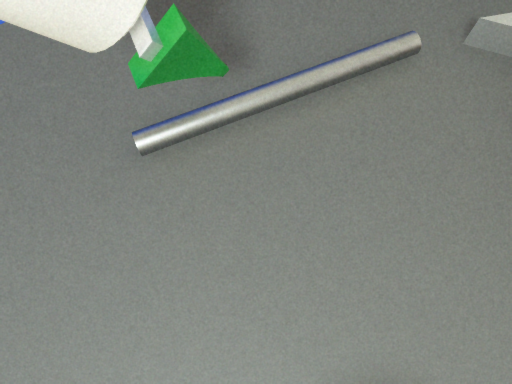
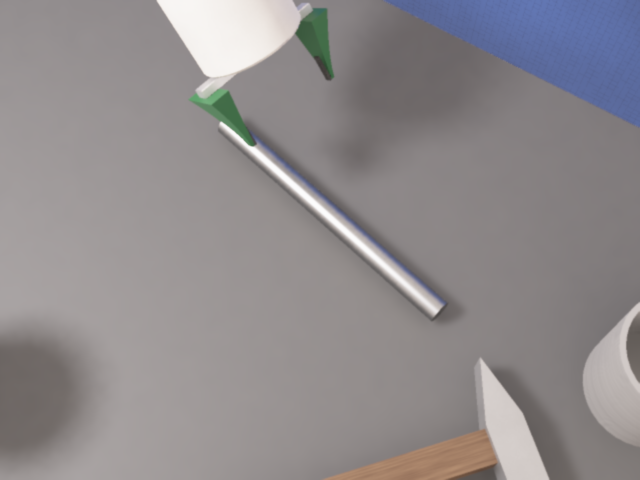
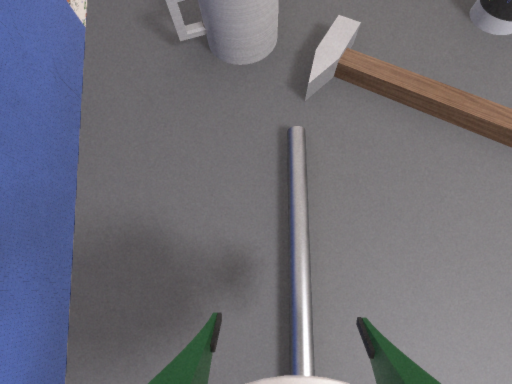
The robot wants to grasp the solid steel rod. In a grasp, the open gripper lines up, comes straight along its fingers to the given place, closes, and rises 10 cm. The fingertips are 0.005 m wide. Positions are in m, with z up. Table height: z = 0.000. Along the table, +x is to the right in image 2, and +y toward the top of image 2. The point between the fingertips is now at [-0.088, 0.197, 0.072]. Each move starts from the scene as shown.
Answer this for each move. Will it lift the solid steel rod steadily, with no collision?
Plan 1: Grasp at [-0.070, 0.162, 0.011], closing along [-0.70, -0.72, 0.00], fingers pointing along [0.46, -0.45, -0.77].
Yes.
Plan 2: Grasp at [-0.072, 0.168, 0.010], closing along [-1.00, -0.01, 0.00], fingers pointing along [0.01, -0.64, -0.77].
No.
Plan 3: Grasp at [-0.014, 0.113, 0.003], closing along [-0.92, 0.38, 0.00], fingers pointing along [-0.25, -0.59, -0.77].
No.
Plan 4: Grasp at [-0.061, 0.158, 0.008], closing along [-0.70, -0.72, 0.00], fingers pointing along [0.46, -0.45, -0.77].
Yes.
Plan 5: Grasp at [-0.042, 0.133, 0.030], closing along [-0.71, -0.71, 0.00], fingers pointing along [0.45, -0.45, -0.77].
No.
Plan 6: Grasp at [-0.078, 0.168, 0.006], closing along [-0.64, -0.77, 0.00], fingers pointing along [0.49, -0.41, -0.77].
Yes.
